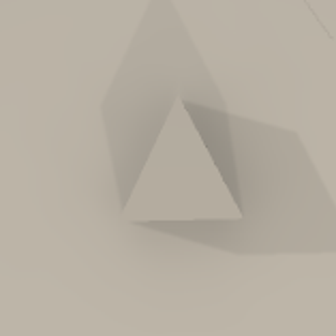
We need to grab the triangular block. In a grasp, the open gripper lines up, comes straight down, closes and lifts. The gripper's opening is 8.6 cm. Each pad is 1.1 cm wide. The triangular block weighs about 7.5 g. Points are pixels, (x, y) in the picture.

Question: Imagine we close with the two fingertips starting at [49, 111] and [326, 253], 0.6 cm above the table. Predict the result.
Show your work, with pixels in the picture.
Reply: Way in: clear.
The fingers overlap it by 0.9 cm from their tips.
Width at the pads: 3.0 cm
Once gripped, the pads press on it head-on.
Weight: about 7.5 g
Center of mass: [181, 178], 0.4 cm horizontally from the middle of where it's gripped
The pads can hold that.
Answer: It's held firmly, and lifts cleanly.
